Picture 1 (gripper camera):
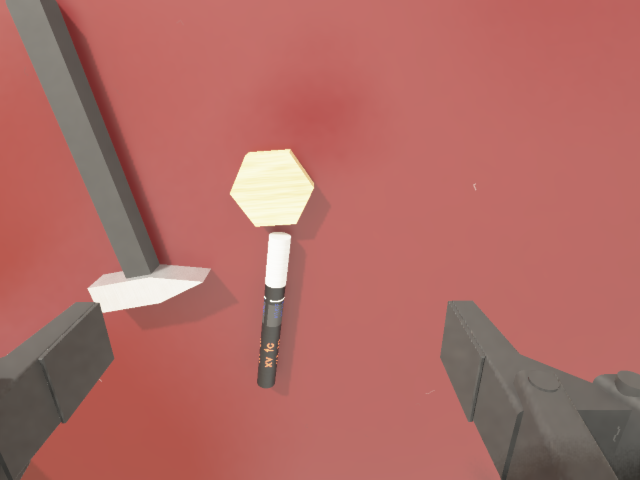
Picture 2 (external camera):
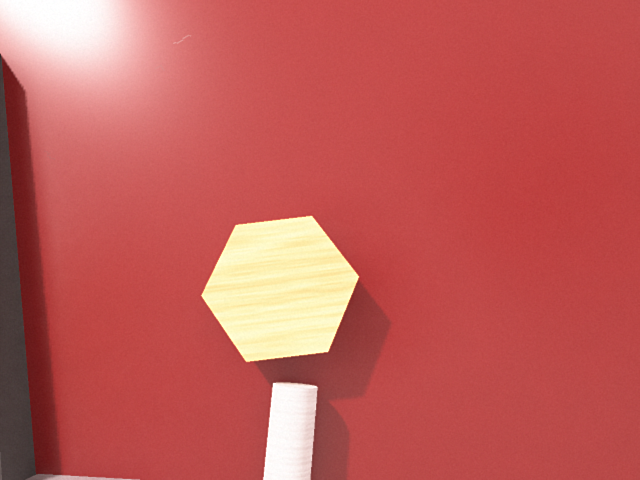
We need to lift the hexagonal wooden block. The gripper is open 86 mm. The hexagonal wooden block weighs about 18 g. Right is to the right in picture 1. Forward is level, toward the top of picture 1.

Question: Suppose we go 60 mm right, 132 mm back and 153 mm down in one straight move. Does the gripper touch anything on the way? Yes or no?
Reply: No
